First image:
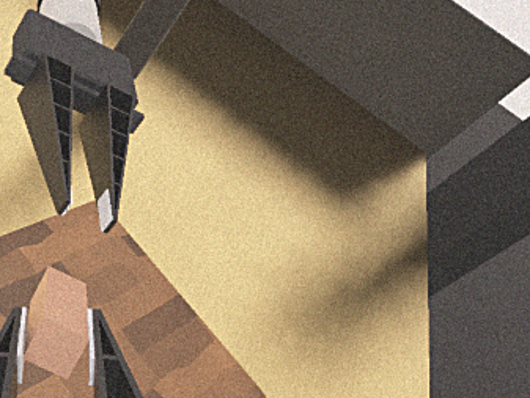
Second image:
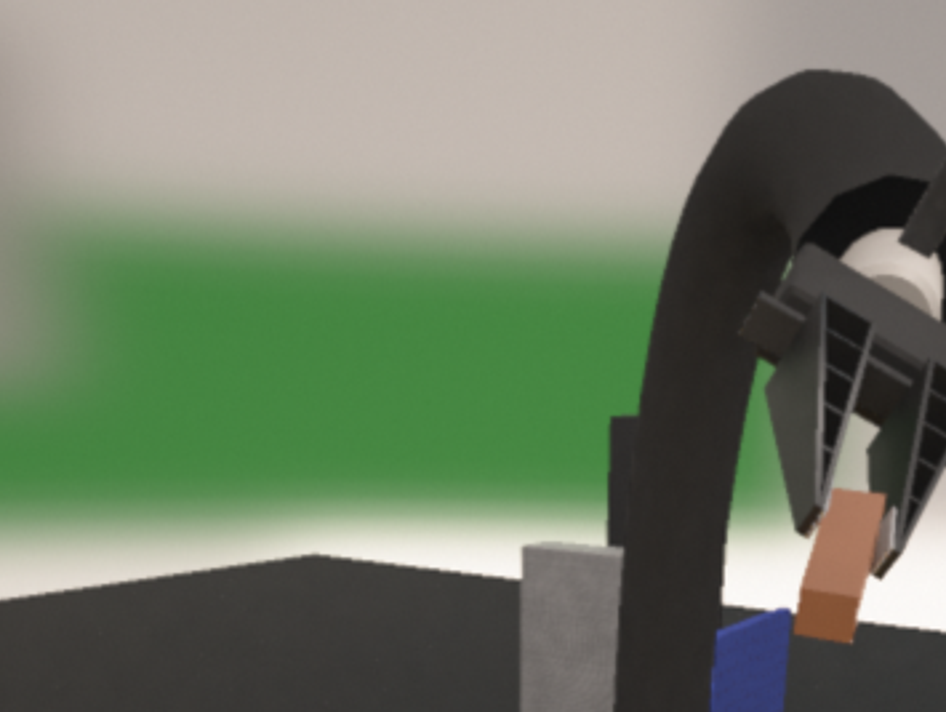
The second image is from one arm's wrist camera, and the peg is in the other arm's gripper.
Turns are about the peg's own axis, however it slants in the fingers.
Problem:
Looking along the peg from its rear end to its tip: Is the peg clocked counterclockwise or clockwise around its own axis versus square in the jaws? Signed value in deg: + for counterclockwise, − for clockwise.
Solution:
-25.5
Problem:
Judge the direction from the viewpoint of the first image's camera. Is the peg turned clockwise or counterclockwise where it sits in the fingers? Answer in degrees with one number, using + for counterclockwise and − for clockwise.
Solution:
-25.5
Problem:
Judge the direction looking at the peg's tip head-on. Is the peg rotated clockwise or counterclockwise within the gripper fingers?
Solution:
counterclockwise
